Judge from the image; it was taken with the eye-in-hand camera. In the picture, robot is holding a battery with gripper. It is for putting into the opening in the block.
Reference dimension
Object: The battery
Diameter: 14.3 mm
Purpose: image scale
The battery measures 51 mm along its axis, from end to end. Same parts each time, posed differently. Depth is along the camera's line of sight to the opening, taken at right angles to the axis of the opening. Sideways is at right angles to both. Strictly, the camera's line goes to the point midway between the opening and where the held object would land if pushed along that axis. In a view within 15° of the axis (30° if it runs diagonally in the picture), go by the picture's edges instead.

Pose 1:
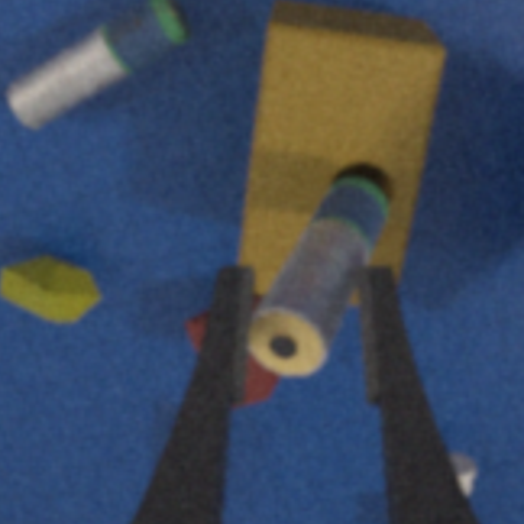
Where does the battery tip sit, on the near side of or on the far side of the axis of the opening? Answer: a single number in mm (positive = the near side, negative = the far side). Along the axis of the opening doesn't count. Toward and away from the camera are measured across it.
-0.6
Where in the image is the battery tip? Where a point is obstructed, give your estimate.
(356, 206)
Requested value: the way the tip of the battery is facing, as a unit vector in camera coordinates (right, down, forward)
[0.29, -0.35, 0.89]

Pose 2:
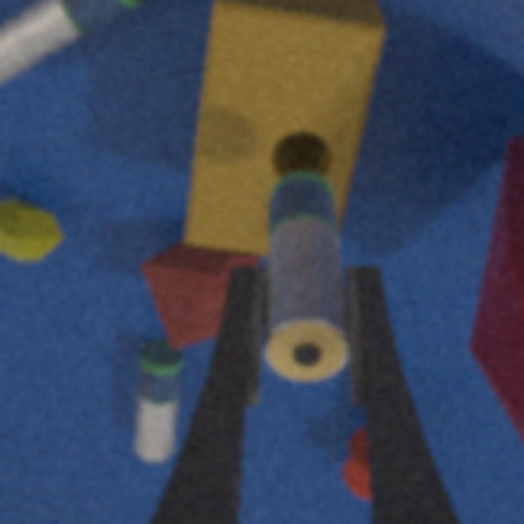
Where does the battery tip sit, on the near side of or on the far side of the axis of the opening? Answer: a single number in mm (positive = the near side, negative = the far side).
-0.1
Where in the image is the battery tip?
(301, 198)
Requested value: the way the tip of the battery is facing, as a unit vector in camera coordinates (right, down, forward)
[-0.02, -0.42, 0.91]

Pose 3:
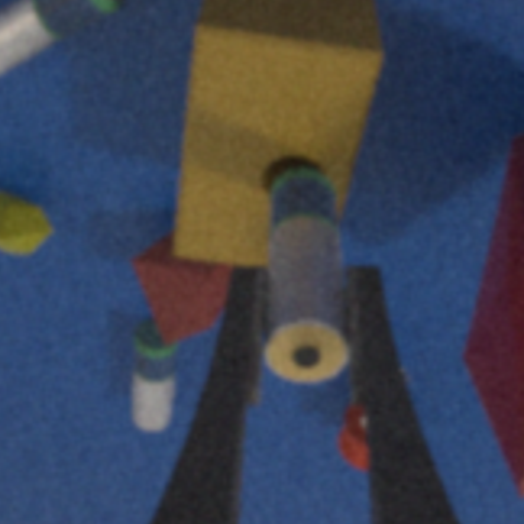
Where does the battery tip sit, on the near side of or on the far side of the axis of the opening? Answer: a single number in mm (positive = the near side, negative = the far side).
1.3
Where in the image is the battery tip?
(303, 195)
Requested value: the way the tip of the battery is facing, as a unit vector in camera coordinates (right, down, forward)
[-0.02, -0.43, 0.90]

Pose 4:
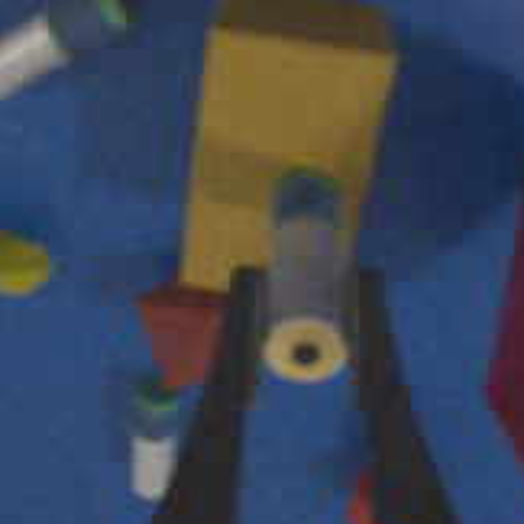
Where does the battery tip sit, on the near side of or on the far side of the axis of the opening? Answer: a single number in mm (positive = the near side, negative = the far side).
0.0
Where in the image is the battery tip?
(306, 198)
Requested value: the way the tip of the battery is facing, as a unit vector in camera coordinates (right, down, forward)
[0.00, -0.41, 0.91]

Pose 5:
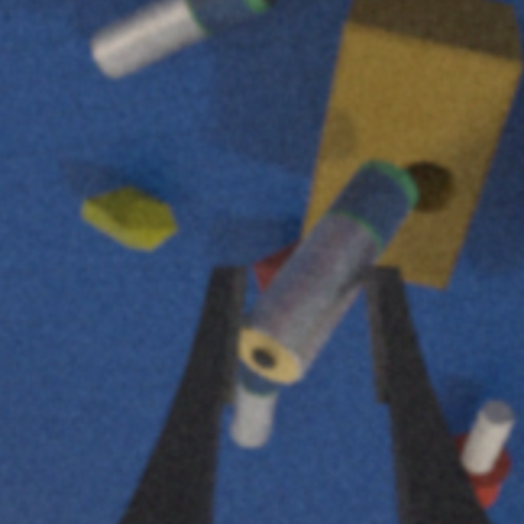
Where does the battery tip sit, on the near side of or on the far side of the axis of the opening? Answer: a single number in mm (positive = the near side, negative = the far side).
7.9
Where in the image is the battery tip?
(386, 185)
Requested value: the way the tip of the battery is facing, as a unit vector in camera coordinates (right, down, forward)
[0.48, -0.53, 0.69]

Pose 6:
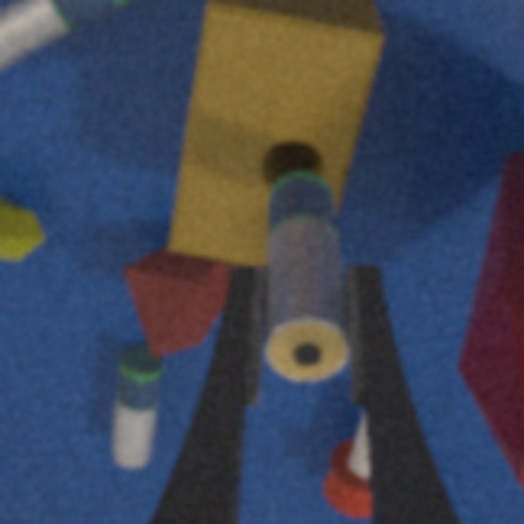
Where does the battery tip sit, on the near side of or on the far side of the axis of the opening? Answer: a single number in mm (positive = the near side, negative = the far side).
-1.5
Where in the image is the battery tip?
(301, 198)
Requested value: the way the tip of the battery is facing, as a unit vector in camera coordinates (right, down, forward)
[-0.03, -0.41, 0.91]

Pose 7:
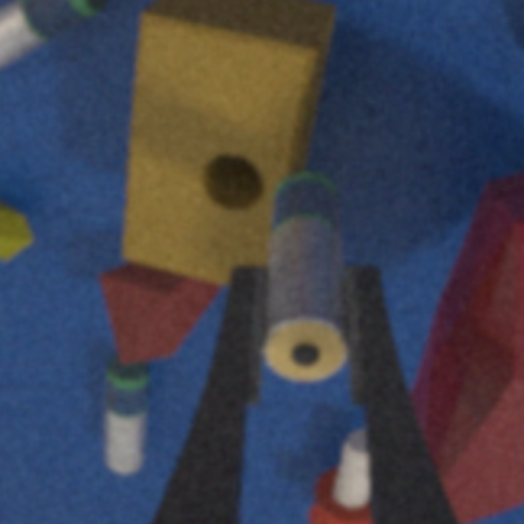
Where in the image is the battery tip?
(306, 198)
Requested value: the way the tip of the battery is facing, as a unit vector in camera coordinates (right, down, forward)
[0.00, -0.41, 0.91]

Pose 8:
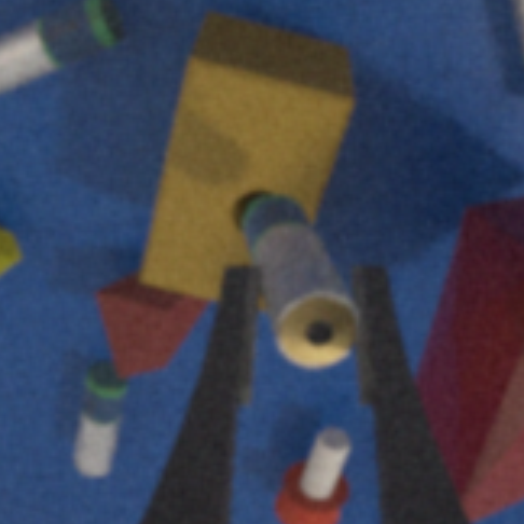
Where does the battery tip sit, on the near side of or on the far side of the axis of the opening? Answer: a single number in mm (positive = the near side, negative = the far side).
8.4
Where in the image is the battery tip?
(274, 223)
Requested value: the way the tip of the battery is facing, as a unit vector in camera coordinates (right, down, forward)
[-0.18, -0.22, 0.96]
